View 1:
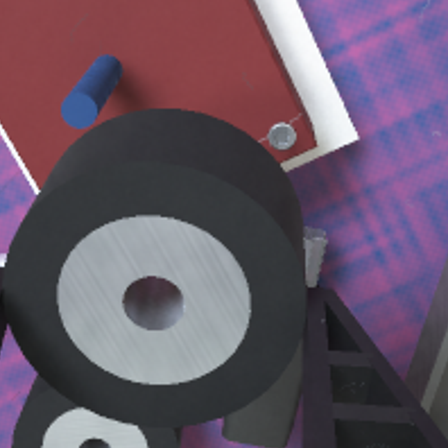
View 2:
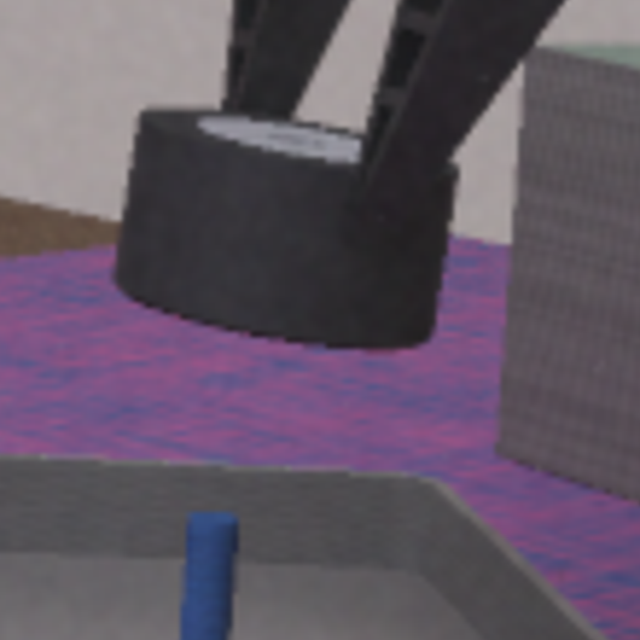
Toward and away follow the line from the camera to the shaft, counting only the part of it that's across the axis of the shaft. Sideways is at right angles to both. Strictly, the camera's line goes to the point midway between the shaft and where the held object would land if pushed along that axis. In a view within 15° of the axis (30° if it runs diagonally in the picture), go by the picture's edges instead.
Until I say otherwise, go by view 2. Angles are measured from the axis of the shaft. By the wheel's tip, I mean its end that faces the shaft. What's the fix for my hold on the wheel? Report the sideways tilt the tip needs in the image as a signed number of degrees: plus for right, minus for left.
5°
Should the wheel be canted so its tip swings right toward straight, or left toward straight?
Right
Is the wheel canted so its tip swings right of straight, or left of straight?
Left
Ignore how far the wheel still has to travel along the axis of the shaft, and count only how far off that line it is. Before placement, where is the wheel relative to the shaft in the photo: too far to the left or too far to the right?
It's too far to the right.
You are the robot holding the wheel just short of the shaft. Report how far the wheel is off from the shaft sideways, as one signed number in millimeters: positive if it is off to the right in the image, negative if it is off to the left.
+5.1 mm
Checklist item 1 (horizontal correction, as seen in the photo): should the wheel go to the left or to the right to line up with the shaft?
Left
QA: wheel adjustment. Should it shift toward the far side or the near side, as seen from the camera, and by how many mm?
Near side, 21.0 mm
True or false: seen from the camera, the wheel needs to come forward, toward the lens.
True
